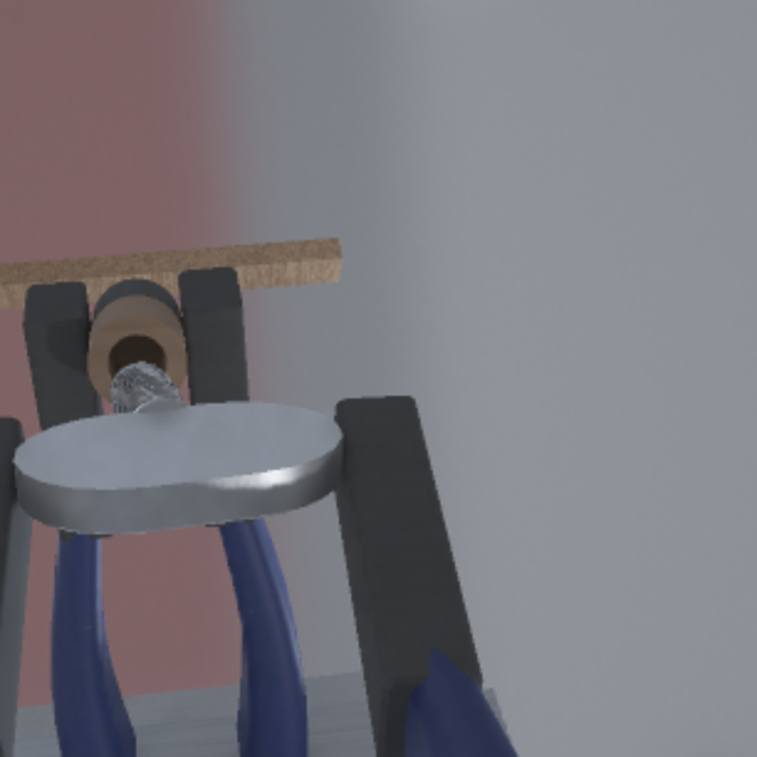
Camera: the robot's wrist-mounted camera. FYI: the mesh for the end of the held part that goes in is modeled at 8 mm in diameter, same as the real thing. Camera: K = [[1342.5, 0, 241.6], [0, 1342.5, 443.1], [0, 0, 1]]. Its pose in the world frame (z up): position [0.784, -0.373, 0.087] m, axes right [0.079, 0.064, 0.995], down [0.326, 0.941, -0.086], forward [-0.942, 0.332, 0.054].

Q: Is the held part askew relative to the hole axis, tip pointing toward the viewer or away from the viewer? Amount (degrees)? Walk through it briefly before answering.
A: Tip at [140, 392]
30 mm back along its center line: [185, 471]
If it were straight, that would be at [141, 476]
The difference has a component of 3.2 px toward the viewer
At about 9.05 px/mm, that's 3.2 / 9.05 = 0.4 mm
Its tail end leans asin(0.4 / 30) = 1° that way, so its tip points away from the viewer
Final answer: away, 1 degree
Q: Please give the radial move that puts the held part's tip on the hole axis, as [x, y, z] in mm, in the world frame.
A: [0.0, 2.1, -0.5]
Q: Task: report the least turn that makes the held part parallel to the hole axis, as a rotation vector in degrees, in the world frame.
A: [0, 9, 0]
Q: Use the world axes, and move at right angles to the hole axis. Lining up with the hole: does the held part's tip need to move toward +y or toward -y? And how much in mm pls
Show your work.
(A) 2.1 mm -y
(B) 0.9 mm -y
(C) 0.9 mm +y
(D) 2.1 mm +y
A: Move to the right ≈ -0.3 mm, along [0.00, 0.08, 1.00]
Move away from the viewer ≈ 2.1 mm, along [0.00, 1.00, -0.08]
y: -0.3 × 0.08 + 2.1 × 1.0 = 2.1 mm
Final answer: D
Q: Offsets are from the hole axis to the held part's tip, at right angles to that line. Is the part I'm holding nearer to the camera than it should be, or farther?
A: It's nearer than it should be.
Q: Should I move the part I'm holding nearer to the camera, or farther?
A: I should move it farther.
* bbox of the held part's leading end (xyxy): [109, 362, 170, 421]
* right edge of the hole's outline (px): [167, 363]
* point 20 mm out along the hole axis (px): [137, 406]
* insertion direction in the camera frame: [-0.08, -0.33, 0.94]
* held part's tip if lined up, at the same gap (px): [137, 408]
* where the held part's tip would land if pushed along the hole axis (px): [139, 348]
